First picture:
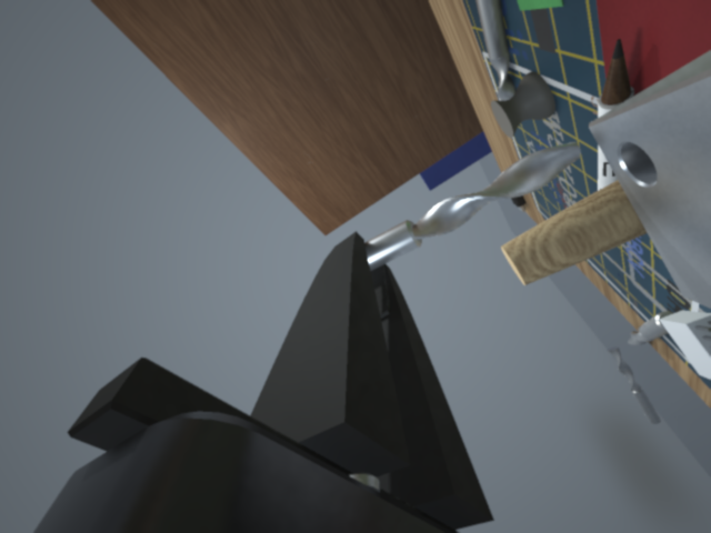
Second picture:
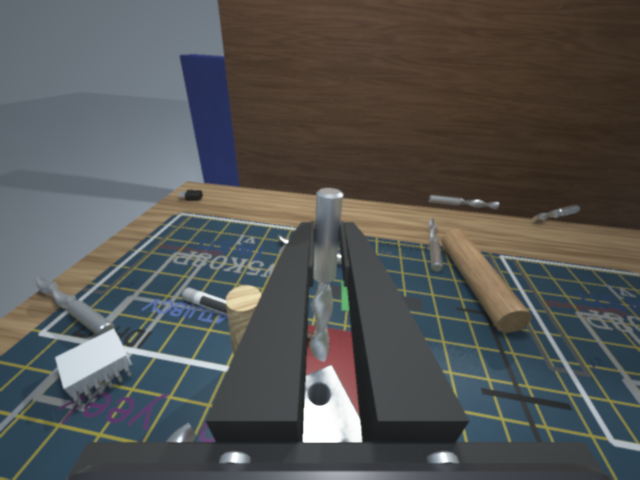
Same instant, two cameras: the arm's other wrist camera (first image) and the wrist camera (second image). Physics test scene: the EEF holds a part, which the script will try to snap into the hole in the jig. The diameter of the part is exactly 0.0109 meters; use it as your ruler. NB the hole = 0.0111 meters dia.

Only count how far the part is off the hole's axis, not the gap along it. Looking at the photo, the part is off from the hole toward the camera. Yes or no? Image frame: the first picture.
No
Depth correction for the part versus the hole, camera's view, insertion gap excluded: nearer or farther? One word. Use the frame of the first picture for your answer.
nearer
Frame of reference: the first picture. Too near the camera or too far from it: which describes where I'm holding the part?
Too far from it.
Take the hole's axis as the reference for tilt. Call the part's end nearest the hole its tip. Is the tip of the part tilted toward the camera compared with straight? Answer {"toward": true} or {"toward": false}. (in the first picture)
{"toward": true}
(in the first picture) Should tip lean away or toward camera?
away
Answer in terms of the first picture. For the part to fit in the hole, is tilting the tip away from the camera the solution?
Yes
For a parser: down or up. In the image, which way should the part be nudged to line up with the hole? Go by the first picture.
down
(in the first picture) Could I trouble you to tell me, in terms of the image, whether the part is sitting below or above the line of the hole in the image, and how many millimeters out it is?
Above, 10.7 mm
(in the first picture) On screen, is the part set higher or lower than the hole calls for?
higher
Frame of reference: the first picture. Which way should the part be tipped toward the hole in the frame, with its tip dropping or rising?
rising
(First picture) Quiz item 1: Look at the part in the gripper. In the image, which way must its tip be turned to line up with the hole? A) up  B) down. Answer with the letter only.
A
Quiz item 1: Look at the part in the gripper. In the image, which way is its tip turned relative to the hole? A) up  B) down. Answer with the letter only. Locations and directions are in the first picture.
B
